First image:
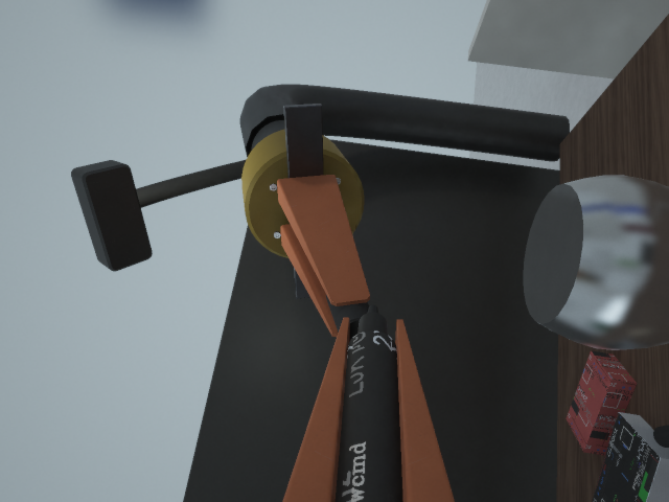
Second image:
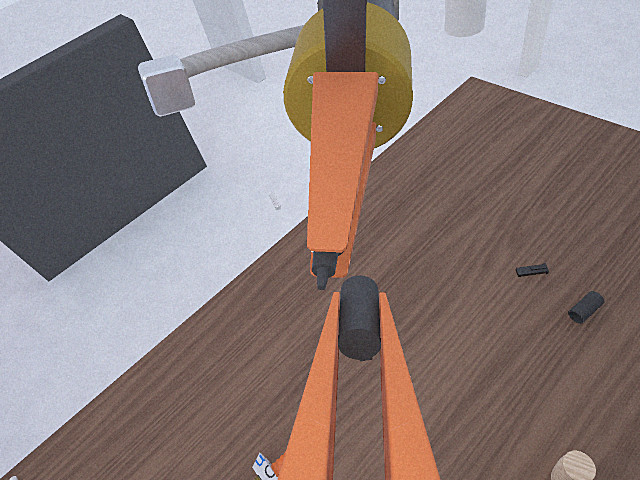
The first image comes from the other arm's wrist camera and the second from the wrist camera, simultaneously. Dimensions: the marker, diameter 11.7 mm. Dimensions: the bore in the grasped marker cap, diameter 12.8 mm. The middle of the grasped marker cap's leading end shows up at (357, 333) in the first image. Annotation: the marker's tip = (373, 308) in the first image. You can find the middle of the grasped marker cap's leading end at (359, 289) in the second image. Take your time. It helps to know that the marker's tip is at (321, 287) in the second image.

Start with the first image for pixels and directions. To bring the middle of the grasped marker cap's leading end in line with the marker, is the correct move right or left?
Right
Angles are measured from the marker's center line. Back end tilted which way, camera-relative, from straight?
Away from the camera.
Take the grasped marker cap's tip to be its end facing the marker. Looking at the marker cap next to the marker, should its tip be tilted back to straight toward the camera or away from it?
Its tip should be tilted back away from the camera.
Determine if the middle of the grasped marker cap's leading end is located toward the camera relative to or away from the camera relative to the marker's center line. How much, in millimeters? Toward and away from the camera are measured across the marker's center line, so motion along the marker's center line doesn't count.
Away, 16.6 mm
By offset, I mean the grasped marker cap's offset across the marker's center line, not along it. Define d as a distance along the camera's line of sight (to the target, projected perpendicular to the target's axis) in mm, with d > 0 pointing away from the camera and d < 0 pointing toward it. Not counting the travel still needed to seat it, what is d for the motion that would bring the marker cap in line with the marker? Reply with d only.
-16.6
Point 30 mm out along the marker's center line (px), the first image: (374, 266)
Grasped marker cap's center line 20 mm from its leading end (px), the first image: (346, 306)
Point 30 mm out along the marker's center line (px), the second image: (313, 352)
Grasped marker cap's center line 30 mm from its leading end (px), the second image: (359, 344)
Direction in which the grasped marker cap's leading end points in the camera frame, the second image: [0.08, -0.54, 0.84]
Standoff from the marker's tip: 4.1 mm
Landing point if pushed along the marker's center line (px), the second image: (360, 281)
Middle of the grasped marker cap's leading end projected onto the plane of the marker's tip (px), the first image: (357, 339)
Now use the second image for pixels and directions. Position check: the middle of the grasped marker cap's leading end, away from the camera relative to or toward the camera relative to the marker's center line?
Toward
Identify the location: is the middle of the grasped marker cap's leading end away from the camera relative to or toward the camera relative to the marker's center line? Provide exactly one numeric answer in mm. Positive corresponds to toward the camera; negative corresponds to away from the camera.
+7.5
